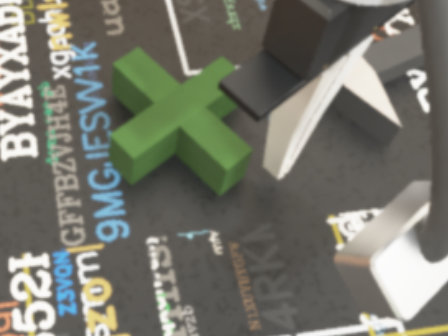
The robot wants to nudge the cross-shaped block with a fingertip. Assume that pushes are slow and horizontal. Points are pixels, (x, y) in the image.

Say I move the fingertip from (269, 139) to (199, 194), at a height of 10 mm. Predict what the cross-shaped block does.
It slides, and turns clockwise by about 35° (seen from above).
